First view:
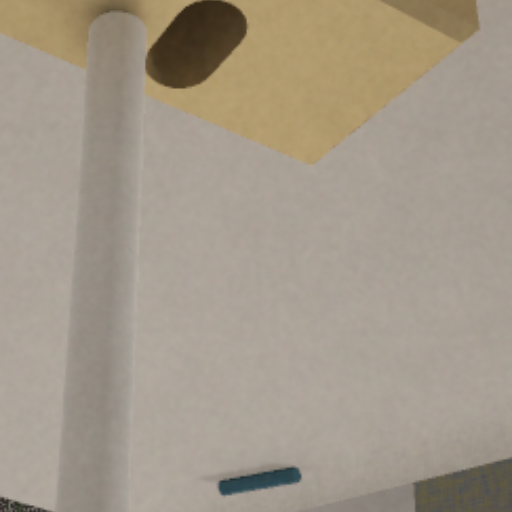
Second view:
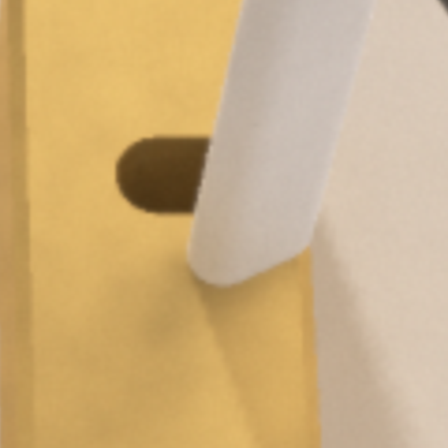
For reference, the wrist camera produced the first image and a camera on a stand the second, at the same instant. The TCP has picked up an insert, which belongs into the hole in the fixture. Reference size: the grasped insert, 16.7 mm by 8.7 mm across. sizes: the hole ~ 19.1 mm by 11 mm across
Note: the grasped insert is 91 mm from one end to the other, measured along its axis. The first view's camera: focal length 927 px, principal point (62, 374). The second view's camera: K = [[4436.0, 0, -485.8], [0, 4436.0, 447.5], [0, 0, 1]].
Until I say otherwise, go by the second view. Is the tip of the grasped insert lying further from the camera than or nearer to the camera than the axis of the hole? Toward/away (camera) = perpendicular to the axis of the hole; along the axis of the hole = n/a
nearer
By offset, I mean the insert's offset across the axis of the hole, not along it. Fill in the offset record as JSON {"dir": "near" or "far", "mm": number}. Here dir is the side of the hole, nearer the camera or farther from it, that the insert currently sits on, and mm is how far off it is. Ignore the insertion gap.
{"dir": "near", "mm": 8}
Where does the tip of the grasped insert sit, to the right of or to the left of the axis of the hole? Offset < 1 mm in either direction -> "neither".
right
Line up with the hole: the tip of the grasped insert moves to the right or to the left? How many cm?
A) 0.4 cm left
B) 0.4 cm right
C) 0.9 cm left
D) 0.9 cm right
C
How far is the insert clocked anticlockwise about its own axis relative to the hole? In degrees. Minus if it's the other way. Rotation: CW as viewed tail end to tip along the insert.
28
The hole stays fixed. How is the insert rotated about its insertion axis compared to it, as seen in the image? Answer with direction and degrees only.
counterclockwise 28 degrees
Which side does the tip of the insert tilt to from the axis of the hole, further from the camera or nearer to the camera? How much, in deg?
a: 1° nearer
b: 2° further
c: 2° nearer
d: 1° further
c
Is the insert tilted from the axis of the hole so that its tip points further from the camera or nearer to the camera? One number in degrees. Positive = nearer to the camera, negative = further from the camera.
2
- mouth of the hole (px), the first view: (194, 46)
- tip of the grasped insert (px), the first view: (117, 53)
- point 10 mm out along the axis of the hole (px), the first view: (192, 97)
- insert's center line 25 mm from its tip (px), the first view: (109, 188)
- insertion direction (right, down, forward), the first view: [0.09, -0.90, 0.42]
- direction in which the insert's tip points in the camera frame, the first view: [0.07, -0.91, 0.41]
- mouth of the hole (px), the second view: (191, 175)
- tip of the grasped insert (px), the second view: (249, 241)
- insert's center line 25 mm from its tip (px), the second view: (274, 142)
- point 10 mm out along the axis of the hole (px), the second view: (199, 138)
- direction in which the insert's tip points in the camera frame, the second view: [0.03, 0.43, 0.90]
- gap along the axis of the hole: 0.0 cm
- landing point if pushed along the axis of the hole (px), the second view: (249, 243)
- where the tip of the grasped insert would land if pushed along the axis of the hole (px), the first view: (117, 51)
